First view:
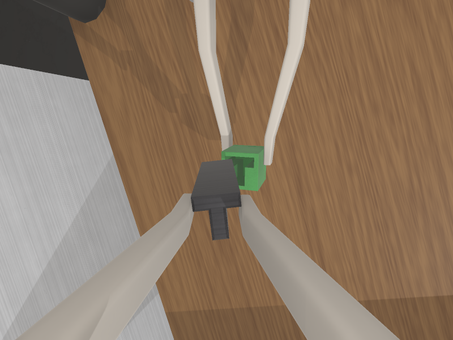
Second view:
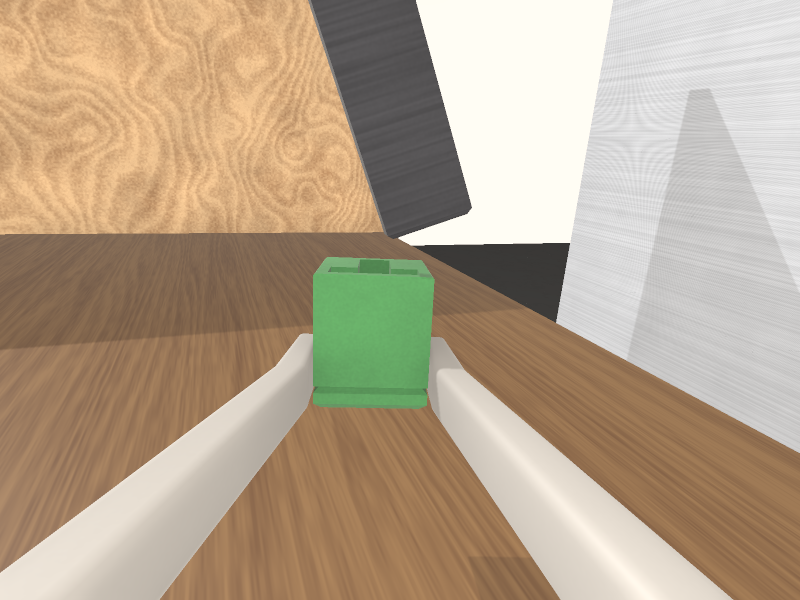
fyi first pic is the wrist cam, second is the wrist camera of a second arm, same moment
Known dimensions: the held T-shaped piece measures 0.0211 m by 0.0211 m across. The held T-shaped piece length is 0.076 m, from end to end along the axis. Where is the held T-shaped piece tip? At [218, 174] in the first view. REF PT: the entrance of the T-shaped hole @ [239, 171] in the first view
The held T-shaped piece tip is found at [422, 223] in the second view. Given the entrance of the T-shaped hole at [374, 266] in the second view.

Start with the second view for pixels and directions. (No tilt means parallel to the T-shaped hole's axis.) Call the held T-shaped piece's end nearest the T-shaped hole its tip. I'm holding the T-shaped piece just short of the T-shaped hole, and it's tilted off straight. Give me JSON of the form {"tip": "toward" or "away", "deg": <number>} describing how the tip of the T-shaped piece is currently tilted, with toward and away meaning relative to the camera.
{"tip": "away", "deg": 3}

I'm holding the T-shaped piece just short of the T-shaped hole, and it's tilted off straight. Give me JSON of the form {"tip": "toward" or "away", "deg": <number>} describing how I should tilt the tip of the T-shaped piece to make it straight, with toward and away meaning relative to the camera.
{"tip": "toward", "deg": 3}

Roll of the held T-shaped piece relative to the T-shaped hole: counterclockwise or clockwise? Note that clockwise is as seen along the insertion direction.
counterclockwise

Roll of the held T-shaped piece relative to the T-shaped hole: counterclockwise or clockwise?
counterclockwise

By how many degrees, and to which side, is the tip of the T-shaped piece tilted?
20° to the right

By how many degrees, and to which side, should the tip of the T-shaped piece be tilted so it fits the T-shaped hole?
20° to the left
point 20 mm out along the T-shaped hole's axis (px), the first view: [231, 178]
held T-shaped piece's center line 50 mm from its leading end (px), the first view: [218, 198]
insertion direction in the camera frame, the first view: [0.32, -0.24, 0.92]
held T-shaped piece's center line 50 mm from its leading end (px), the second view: [359, 14]
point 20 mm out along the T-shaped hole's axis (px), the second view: [377, 187]
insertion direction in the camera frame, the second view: [-0.04, 0.97, 0.23]
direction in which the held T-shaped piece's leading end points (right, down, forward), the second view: [0.30, 0.92, 0.26]
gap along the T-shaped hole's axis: 11.4 mm
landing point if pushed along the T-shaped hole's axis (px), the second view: [420, 267]
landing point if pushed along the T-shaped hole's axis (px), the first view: [223, 170]
